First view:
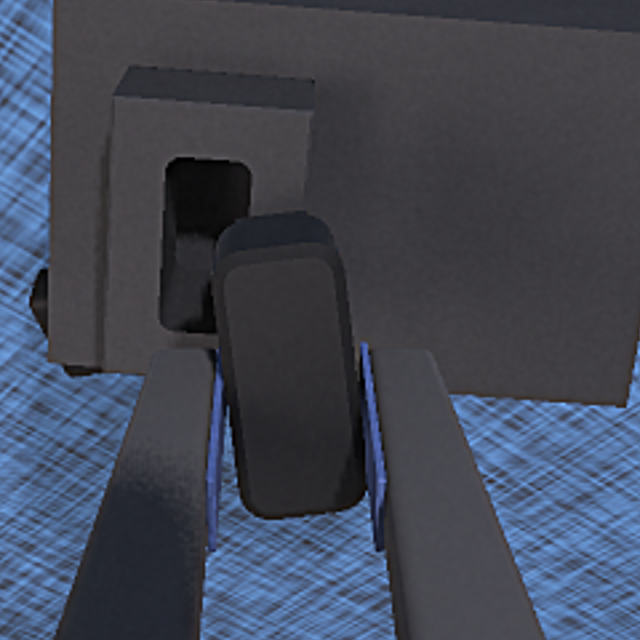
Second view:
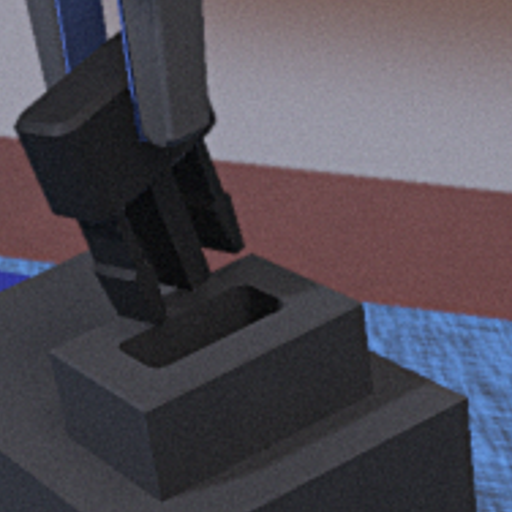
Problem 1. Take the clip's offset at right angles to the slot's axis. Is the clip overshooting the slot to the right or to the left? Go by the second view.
left
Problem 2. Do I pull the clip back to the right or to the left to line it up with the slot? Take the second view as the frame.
right
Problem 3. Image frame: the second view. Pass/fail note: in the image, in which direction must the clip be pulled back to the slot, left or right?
Right
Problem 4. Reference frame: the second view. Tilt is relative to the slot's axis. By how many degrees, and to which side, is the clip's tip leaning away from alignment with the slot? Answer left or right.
10 degrees, right
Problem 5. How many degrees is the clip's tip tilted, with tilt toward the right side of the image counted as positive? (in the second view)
10°
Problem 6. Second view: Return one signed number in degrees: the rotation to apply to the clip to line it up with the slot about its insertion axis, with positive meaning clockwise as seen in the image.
11
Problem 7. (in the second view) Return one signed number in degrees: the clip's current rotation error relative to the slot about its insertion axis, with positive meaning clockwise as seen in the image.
-11
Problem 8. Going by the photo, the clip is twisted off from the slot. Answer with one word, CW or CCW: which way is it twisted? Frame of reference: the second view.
CCW
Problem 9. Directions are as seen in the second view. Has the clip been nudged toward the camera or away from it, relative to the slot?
Away from it
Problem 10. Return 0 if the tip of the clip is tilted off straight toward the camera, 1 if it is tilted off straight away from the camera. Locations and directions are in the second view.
1
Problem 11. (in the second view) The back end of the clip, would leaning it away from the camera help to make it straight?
Yes
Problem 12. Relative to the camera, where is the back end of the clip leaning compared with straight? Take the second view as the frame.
Toward the camera
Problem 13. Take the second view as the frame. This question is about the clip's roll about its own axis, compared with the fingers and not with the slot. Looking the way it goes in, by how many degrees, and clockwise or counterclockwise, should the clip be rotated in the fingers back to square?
It should be rotated 7° clockwise back to square.
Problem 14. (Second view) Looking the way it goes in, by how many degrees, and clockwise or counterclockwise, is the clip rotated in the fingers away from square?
It's rotated 7° counterclockwise away from square.
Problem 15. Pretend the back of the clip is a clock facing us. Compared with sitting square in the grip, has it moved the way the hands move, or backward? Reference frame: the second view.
It has moved backward, 7°.
